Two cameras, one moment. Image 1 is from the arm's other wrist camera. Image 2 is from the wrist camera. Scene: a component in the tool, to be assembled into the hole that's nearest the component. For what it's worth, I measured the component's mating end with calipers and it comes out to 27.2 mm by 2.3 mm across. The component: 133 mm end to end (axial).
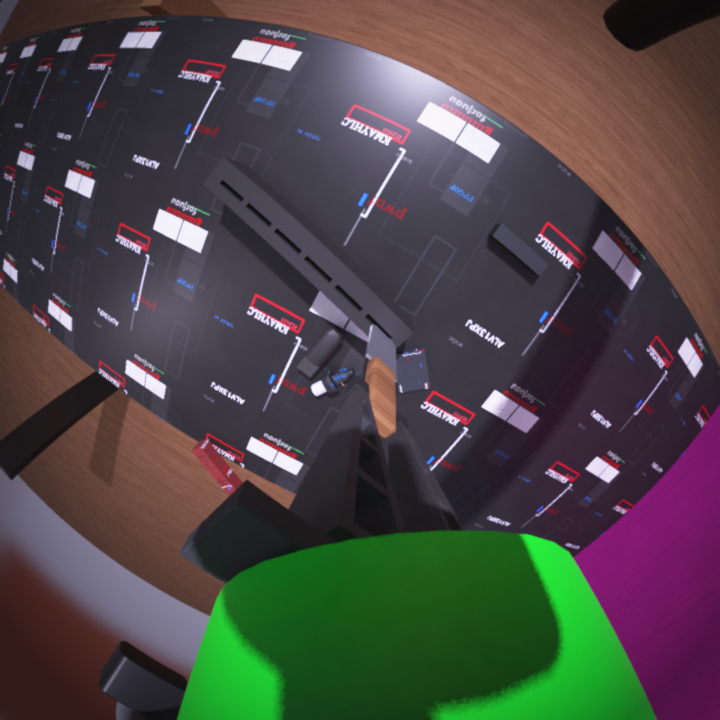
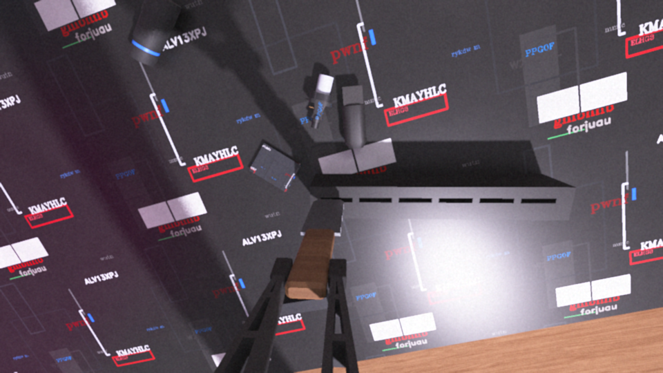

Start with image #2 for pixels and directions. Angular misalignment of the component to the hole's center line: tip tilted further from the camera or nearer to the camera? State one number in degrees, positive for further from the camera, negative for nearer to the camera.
0
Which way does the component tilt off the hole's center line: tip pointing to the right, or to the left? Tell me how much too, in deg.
right, 1°
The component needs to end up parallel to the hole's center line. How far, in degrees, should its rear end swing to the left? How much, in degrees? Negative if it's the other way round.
-1
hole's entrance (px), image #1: [378, 327]
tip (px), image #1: [383, 333]
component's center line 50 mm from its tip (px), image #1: [382, 356]
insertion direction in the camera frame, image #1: [0.10, -0.41, 0.91]
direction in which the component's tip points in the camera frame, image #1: [0.08, -0.43, 0.90]
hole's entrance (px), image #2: [336, 200]
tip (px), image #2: [329, 200]
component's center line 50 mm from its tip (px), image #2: [323, 222]
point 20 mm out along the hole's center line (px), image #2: [335, 207]
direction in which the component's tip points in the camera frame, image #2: [0.08, -0.29, 0.95]
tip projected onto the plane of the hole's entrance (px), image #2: [329, 199]
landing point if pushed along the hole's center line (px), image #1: [383, 333]
